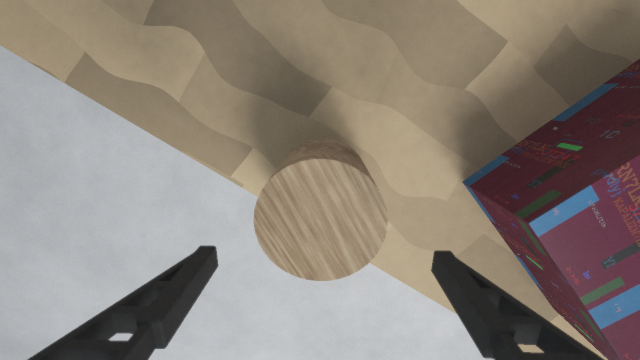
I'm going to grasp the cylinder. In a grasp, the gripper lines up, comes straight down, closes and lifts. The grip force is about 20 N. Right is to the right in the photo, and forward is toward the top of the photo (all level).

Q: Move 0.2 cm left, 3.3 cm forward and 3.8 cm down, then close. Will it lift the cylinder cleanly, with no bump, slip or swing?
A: No.

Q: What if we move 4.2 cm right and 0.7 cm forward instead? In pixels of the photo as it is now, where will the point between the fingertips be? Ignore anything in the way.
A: (436, 244)

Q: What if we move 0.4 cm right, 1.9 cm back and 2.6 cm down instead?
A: (332, 262)

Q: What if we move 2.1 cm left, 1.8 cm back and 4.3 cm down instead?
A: (287, 241)

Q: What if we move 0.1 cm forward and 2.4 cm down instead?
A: (324, 227)

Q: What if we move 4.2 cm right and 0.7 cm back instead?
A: (431, 276)

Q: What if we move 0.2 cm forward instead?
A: (324, 253)

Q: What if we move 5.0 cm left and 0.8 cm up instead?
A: (185, 269)
